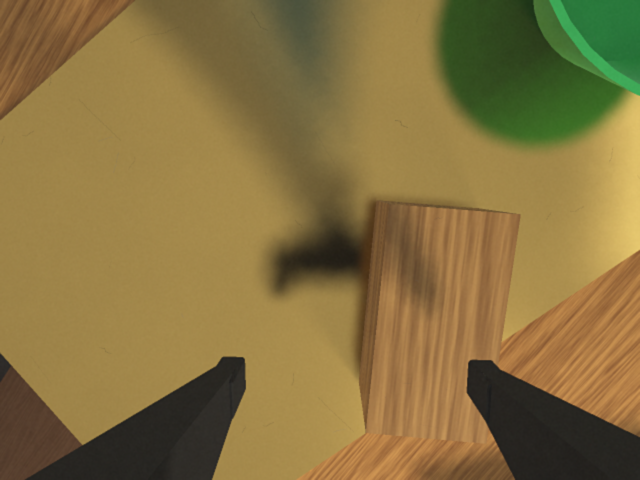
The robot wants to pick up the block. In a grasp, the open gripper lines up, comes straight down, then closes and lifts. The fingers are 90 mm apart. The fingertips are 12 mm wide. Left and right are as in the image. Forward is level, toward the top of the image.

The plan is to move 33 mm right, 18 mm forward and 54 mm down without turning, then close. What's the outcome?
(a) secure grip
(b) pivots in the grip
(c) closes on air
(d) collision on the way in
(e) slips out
a

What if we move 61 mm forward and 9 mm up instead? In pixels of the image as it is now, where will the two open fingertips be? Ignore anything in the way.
(236, 229) and (484, 230)

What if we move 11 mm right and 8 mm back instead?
(273, 392) and (493, 396)

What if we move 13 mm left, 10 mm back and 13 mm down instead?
(223, 380) and (425, 382)

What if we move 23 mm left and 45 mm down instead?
(222, 331) and (392, 333)

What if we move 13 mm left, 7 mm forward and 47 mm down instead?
(241, 317) and (411, 319)

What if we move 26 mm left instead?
(183, 372) and (402, 375)
